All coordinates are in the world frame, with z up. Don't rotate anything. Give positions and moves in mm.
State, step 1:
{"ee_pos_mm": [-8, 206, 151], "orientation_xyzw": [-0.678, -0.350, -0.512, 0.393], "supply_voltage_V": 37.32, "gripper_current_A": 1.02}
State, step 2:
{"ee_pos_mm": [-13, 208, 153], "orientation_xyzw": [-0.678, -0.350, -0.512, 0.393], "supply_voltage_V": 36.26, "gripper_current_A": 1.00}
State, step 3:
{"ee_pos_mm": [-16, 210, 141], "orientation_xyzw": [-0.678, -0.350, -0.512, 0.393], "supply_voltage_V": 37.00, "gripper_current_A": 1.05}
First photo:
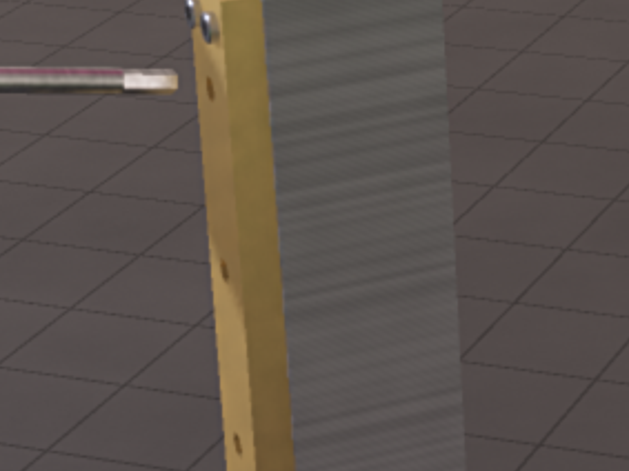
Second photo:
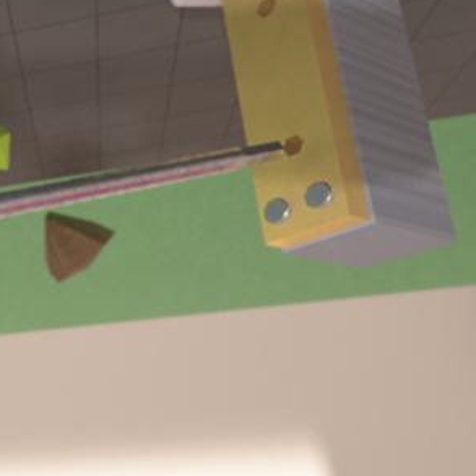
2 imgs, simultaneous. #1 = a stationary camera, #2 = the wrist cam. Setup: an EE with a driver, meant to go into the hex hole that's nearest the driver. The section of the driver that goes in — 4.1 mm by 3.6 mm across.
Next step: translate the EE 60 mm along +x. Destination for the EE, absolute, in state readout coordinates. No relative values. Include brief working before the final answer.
Now at [-16, 210, 141]
Move by [60, 0, 0]
x: -16 + 60 = 44
y: 210 + 0 = 210
z: 141 + 0 = 141
So: [44, 210, 141]

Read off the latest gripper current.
1.05 A
